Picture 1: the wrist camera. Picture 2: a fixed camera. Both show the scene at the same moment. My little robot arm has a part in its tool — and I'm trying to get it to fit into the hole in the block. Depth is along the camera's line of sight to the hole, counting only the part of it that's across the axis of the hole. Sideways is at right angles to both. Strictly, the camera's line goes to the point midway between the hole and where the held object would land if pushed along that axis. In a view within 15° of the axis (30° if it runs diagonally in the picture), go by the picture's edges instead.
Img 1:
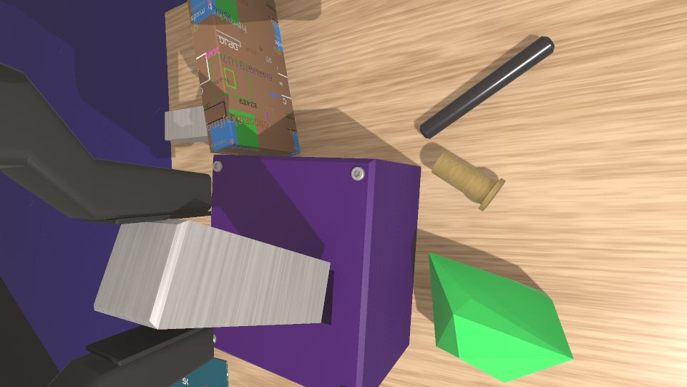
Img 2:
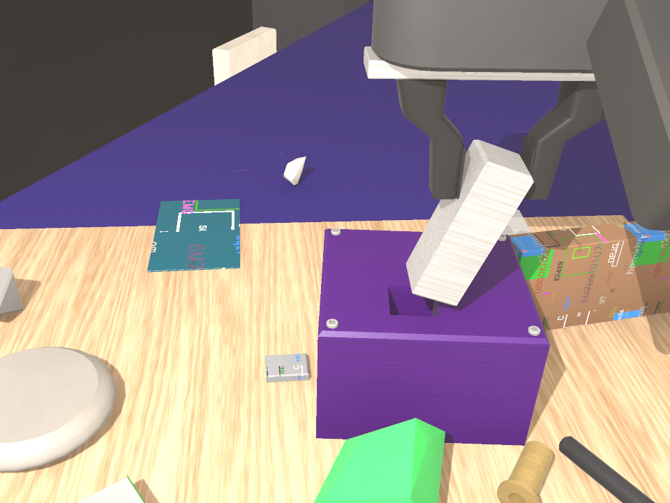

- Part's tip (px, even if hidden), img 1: (303, 288)
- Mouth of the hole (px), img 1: (309, 292)
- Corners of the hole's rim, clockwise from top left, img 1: (289, 261), (334, 270), (331, 325), (287, 311)
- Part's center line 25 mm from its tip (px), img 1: (257, 282)
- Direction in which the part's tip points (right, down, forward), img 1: [0.42, 0.31, 0.85]
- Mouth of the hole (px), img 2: (413, 300)
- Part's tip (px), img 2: (429, 286)
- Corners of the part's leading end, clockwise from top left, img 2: (407, 268), (444, 279), (452, 305), (413, 294)
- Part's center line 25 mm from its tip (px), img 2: (457, 238)
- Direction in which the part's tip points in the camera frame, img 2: [-0.36, 0.77, 0.52]
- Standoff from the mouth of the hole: 10 mm
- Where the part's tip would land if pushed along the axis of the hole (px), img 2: (426, 306)
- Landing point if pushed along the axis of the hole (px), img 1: (319, 280)
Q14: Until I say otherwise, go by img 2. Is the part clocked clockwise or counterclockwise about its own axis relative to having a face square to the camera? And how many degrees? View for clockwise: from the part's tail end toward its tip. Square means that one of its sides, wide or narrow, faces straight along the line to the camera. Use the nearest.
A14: 26° counterclockwise
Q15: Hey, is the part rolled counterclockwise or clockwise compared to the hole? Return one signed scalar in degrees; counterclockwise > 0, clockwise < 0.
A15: 4
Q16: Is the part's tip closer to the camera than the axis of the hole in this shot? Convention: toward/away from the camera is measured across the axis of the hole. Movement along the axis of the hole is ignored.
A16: Yes
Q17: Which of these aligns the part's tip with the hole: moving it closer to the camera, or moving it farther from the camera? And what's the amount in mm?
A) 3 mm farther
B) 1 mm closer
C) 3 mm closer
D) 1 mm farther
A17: A
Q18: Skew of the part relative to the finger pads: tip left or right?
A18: Left
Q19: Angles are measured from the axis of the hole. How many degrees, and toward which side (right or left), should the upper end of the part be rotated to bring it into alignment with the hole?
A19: 20° to the left
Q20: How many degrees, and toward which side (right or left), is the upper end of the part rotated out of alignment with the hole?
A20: 20° to the right
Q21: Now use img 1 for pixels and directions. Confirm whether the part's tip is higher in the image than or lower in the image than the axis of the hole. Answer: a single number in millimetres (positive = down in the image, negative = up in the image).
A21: -2
